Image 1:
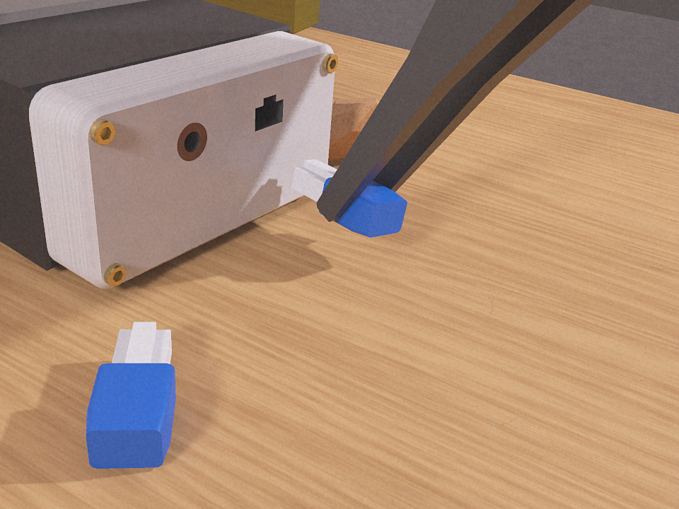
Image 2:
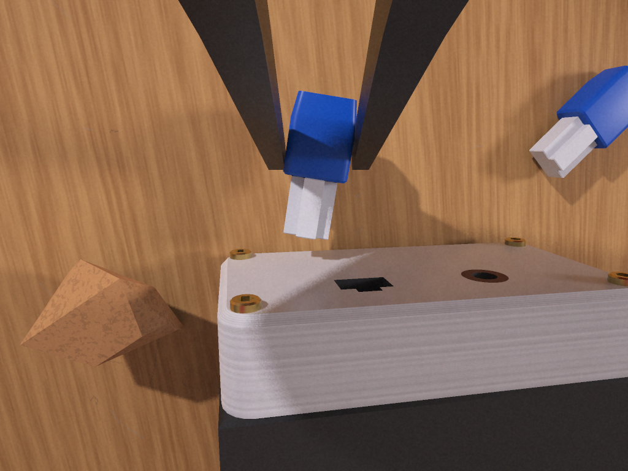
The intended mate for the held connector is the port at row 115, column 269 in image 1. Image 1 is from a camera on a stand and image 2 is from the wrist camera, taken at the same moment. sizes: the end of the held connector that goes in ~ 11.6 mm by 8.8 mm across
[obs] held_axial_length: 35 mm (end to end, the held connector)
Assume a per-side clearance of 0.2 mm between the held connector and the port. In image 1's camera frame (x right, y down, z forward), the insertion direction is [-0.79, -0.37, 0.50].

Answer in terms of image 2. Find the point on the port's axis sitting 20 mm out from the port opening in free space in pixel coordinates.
(365, 195)

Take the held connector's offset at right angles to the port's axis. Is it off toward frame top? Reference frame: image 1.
No

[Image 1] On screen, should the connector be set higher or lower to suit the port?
higher

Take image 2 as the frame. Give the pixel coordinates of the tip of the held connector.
(305, 234)

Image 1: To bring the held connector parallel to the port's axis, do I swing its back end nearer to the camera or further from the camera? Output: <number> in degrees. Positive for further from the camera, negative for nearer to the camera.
8

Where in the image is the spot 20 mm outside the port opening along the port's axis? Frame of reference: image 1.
(322, 134)

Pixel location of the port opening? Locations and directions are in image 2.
(363, 283)

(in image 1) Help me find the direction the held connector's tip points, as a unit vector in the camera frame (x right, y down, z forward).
[-0.68, -0.41, 0.61]

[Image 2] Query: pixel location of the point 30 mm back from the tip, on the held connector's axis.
(324, 118)

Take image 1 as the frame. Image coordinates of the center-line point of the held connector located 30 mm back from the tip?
(375, 212)

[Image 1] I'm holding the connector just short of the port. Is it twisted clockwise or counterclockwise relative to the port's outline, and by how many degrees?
Clockwise, 11 degrees.

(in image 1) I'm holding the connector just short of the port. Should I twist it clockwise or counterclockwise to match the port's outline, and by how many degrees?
Counterclockwise, 11 degrees.

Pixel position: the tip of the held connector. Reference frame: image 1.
(306, 176)

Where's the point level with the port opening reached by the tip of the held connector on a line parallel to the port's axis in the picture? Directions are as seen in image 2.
(306, 262)

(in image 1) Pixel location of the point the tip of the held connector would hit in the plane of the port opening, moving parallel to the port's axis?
(288, 168)

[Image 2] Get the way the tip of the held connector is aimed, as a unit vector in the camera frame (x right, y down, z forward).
[-0.15, 0.97, 0.19]

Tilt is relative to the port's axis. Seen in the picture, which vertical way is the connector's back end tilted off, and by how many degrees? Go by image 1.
Down, 4°

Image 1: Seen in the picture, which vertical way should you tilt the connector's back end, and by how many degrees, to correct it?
Up, 4°

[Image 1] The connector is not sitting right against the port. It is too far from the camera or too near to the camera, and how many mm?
Too far from the camera, by 18 mm.

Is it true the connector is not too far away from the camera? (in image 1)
No
